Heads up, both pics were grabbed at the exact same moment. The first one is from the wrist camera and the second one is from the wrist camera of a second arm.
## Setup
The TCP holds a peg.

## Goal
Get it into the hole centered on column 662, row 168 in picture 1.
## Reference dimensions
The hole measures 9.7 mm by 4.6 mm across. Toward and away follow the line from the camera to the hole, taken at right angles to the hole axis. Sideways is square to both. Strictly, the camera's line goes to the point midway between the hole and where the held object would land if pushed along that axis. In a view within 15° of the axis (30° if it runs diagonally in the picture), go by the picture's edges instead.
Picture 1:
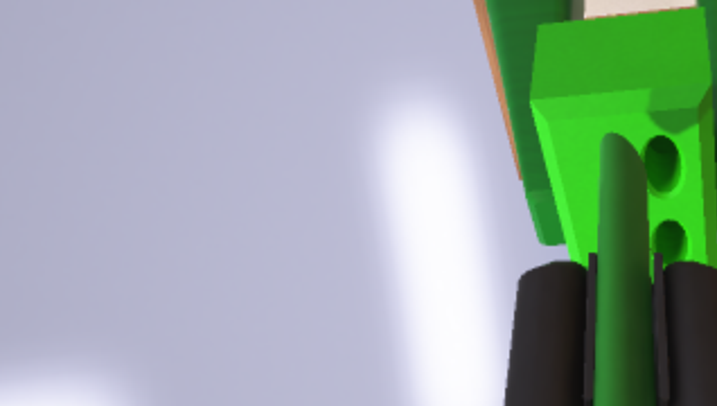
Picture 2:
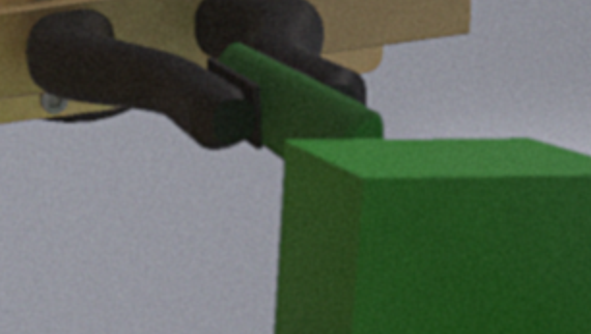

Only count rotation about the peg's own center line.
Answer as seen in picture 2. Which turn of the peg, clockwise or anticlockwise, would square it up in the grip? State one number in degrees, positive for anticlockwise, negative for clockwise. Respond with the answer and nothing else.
22
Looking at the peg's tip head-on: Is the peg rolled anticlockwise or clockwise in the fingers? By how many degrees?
clockwise, 22 degrees
